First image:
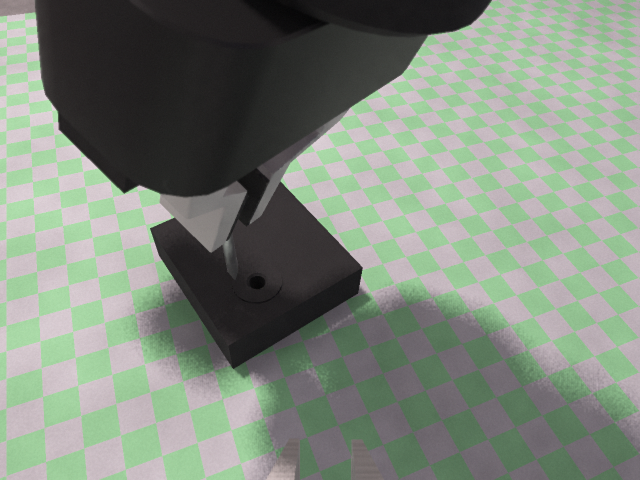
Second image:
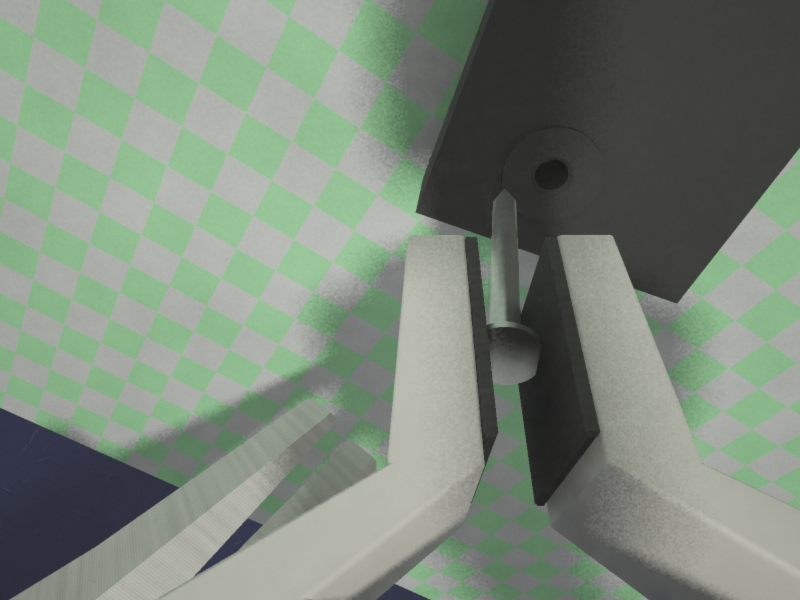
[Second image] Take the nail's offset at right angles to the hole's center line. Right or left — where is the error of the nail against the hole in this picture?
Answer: Left

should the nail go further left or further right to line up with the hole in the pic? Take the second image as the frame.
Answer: further right

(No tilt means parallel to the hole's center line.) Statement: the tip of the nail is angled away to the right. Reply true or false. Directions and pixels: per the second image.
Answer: true

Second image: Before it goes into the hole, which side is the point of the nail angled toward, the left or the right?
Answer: It's angled toward the right.

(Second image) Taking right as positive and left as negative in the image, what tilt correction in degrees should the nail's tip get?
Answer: -2°

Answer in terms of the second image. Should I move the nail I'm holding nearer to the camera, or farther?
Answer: I should move it farther.
